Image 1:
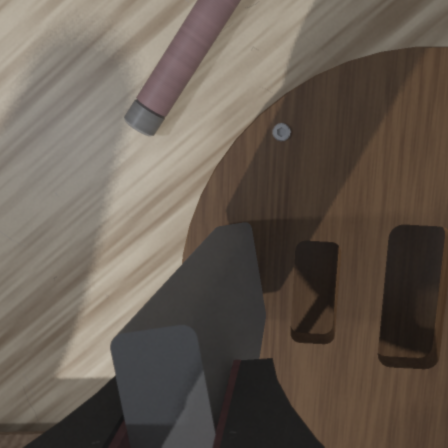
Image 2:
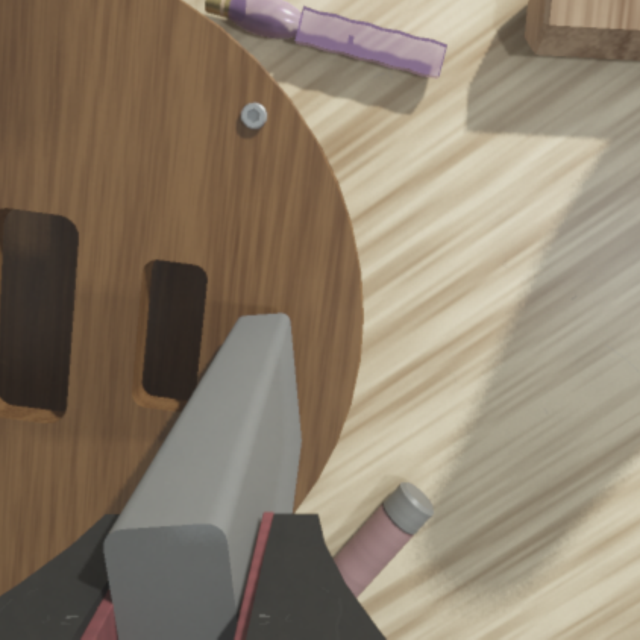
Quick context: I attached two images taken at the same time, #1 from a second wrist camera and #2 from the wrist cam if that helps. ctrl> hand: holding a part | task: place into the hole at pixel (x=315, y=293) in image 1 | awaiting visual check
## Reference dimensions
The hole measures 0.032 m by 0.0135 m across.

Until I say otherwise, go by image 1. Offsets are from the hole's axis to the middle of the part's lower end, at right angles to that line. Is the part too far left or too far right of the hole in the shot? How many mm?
Left, 22.4 mm
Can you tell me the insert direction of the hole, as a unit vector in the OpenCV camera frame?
[0.00, -0.16, 0.99]
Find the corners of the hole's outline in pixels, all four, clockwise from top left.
(295, 239), (342, 242), (334, 344), (289, 342)
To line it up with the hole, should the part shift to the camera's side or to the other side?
the other side
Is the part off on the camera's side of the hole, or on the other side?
the camera's side
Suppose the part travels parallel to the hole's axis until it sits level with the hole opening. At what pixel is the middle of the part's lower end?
(241, 270)
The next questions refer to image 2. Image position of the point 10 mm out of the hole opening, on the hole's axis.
(155, 350)
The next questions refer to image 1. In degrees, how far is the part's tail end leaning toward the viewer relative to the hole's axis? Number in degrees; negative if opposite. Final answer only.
2.4
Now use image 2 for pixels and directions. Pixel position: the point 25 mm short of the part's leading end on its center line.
(253, 438)
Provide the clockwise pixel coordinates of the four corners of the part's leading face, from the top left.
(235, 316), (289, 312), (302, 448), (250, 452)
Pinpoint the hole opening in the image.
(169, 337)
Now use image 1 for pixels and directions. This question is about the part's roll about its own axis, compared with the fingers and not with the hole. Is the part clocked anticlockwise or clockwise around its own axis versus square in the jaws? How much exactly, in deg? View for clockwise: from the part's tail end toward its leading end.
anticlockwise, 4.0°
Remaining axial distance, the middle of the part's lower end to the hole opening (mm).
3.8 mm
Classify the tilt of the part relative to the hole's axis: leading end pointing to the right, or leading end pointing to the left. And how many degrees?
right, 0.5°
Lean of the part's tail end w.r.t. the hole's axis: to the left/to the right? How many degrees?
left, 0.5°
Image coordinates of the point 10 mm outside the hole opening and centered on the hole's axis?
(317, 306)
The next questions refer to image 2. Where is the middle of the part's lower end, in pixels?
(269, 384)
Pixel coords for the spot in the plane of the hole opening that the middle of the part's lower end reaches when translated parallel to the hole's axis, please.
(271, 378)
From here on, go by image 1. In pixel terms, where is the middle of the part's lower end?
(240, 274)
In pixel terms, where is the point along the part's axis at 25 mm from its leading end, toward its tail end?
(227, 305)
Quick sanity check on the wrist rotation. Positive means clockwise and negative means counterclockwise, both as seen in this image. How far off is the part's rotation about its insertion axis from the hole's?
-12.0°
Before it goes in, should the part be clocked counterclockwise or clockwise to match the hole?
clockwise
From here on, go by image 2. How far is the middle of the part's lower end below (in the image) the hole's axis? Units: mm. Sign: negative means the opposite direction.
8.9
